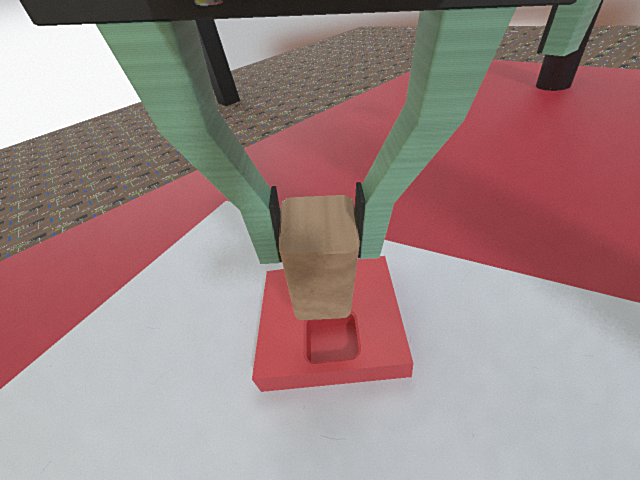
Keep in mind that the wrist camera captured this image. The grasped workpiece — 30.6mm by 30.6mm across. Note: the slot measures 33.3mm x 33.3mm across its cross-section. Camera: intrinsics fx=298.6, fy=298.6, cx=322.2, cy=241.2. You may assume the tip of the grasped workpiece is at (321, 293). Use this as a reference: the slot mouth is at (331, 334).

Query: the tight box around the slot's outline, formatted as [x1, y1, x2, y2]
[305, 310, 359, 362]

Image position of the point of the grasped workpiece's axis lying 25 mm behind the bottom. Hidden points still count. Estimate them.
(320, 270)

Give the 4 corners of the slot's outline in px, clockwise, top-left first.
(306, 315), (353, 310), (359, 356), (305, 362)

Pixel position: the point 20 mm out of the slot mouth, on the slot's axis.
(326, 317)

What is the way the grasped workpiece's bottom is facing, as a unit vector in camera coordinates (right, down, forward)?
[0.02, 0.60, 0.80]

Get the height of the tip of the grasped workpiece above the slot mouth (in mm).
42.8

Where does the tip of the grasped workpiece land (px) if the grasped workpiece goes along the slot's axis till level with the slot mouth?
(331, 333)

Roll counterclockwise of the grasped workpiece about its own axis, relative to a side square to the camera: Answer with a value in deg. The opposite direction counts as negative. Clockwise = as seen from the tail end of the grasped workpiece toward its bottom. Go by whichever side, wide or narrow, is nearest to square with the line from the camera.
0.0

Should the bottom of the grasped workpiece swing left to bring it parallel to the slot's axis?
no

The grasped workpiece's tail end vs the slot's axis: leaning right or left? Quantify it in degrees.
5.3 degrees right

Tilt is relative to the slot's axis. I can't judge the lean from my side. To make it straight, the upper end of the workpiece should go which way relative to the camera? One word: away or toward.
away
